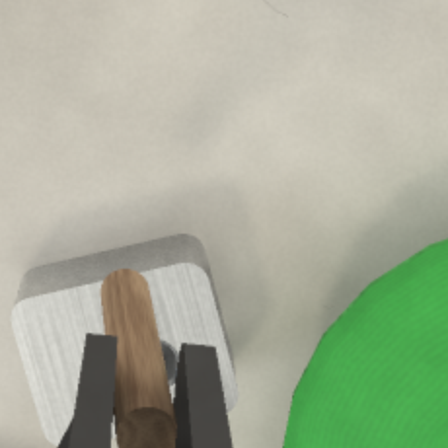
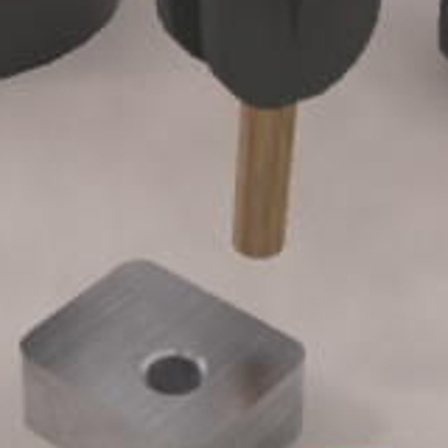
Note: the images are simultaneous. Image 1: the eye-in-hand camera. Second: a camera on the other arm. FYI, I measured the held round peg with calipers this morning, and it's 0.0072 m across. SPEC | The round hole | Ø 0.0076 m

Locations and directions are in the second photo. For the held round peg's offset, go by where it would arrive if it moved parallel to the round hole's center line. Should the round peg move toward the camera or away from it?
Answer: toward
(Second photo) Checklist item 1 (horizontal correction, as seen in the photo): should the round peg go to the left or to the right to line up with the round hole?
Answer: Left
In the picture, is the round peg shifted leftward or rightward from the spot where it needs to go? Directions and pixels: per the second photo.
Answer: It's shifted rightward.
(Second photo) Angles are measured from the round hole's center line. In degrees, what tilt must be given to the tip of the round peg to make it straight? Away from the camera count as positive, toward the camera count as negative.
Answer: -5°
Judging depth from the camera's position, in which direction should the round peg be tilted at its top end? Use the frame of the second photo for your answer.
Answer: Away from the camera's position
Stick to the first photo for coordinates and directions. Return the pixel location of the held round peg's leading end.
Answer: (124, 291)
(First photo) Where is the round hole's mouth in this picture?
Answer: (153, 365)
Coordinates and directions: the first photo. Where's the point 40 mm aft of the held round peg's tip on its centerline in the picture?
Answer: (147, 434)
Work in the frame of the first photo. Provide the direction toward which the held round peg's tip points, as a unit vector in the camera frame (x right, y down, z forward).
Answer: [0.00, -0.18, 0.98]
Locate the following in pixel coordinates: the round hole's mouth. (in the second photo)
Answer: (173, 371)
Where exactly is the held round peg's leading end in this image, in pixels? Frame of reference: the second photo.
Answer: (258, 240)
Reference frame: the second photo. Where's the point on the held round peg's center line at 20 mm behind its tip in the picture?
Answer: (267, 127)
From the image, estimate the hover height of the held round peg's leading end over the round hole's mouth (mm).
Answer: 11.5 mm
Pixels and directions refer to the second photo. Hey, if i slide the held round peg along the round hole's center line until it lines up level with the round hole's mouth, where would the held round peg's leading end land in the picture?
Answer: (256, 305)
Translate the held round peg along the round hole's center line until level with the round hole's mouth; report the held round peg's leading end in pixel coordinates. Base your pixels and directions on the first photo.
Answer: (126, 263)
